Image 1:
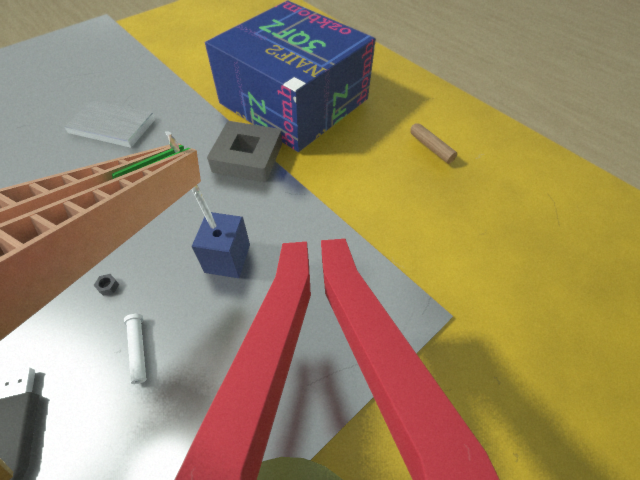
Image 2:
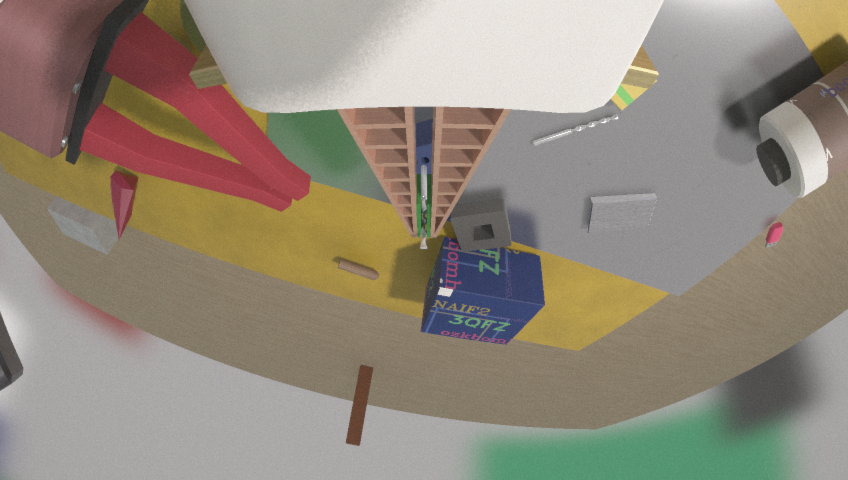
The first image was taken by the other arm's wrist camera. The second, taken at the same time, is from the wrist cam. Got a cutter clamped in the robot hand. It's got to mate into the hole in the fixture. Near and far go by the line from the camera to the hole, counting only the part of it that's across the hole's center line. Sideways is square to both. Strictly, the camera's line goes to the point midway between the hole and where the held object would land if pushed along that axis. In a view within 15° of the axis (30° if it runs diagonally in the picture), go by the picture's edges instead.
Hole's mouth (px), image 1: (217, 233)
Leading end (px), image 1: (213, 226)
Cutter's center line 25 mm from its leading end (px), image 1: (196, 190)
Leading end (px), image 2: (423, 166)
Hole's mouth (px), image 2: (425, 160)
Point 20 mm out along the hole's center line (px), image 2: (420, 184)
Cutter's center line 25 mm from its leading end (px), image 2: (423, 198)
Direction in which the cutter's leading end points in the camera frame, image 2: [0.00, -0.77, 0.64]
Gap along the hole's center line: 6.6 mm
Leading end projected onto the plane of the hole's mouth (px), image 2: (425, 159)
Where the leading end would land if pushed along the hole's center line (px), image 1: (216, 234)
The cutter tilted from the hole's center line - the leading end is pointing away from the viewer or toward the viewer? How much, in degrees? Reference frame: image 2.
1 deg away
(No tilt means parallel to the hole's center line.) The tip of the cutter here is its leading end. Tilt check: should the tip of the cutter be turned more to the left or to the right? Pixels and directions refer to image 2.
right
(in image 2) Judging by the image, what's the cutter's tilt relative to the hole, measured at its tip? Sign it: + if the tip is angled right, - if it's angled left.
-6°
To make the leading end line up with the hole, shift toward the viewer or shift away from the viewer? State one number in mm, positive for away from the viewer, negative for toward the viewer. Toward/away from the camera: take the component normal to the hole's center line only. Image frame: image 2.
0.6
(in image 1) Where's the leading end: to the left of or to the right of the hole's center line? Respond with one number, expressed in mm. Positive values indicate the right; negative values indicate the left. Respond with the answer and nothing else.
-0.5
